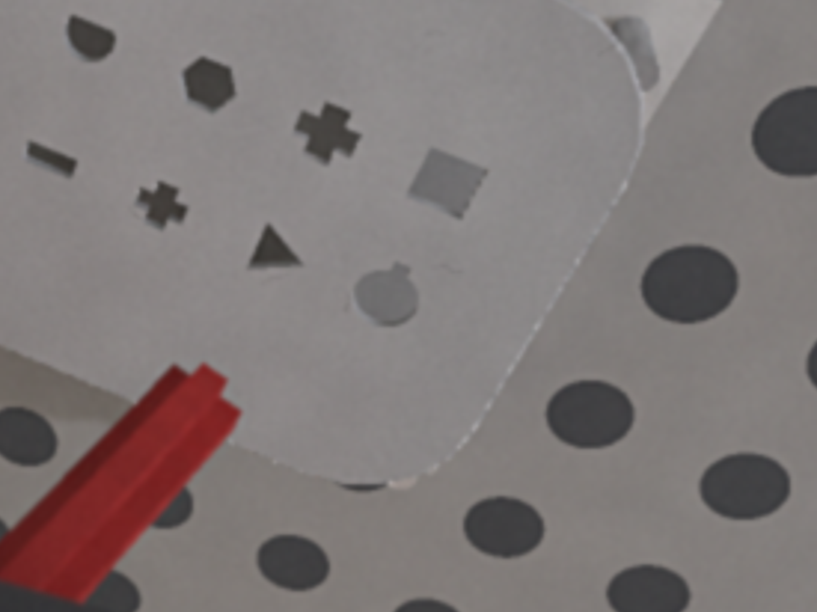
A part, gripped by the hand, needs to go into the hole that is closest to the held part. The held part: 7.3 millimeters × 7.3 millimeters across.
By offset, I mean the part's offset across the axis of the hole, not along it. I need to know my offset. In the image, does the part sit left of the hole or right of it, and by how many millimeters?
Left of it, 3.7 mm
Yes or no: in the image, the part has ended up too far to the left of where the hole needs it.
Yes
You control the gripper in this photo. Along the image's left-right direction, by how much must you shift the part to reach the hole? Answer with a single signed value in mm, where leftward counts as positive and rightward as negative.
-3.7 mm
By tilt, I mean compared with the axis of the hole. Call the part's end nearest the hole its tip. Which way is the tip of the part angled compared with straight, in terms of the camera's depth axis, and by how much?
Toward the camera, 11°
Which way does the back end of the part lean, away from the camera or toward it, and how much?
Away from the camera, 11 degrees.
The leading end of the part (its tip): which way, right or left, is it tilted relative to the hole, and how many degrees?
Right, 18°
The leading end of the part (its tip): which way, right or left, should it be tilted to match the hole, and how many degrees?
Left, 18°
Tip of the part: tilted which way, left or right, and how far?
18° to the right
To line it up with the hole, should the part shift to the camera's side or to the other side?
the other side
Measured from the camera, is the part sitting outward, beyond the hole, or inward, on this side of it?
Inward
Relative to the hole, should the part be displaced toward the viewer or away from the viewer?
Away from the viewer
